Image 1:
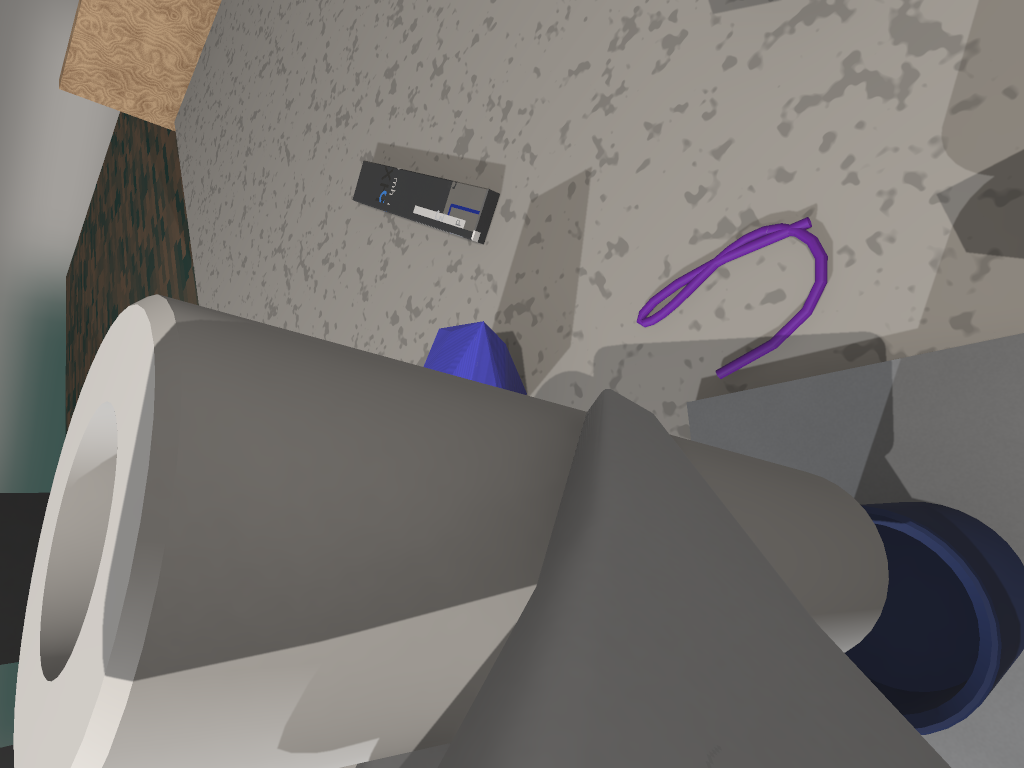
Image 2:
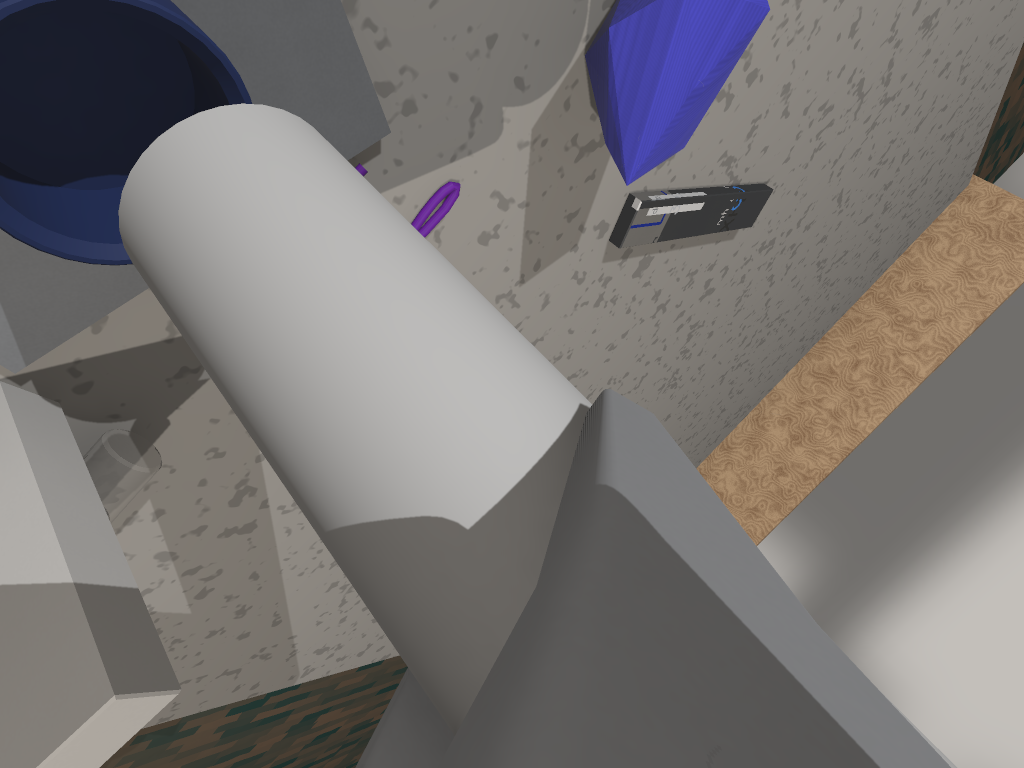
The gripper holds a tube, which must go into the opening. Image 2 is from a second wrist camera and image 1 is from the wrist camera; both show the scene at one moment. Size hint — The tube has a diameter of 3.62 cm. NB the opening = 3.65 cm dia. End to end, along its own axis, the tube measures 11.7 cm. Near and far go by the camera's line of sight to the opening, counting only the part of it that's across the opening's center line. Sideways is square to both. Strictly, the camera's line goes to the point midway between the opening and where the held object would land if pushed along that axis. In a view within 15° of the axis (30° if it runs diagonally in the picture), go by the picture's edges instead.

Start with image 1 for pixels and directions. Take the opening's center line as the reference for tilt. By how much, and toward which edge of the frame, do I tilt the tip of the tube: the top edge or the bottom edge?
5.5° toward the top edge
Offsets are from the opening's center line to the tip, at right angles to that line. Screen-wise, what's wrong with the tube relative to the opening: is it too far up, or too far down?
It's too far up on the screen.
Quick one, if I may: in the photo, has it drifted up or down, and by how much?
Up, 13.5 mm
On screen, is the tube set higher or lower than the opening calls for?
higher
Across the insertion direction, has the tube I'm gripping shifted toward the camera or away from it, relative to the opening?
It has shifted away from the camera.
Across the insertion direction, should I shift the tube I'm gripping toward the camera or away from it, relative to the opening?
I should shift it toward the camera.
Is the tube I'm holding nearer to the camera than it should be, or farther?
It's farther than it should be.
